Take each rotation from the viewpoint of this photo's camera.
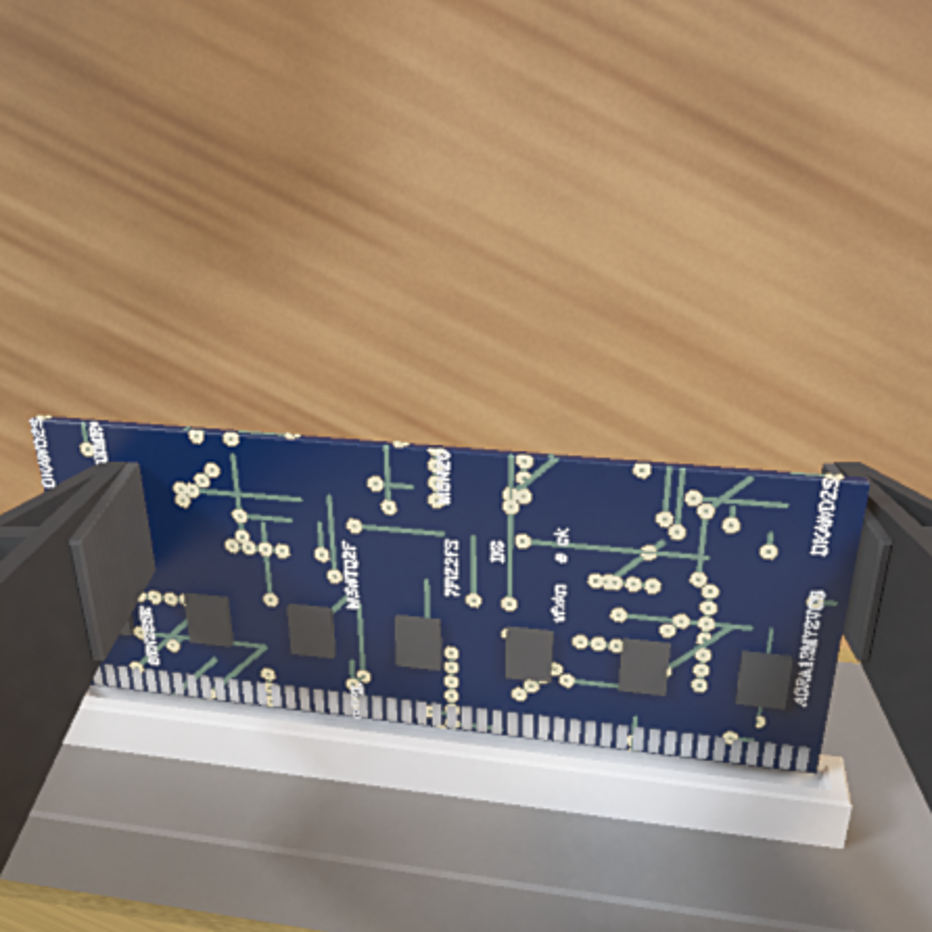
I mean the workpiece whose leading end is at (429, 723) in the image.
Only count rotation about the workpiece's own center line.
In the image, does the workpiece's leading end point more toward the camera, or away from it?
Away

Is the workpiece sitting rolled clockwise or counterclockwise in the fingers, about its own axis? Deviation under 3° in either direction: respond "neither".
Clockwise
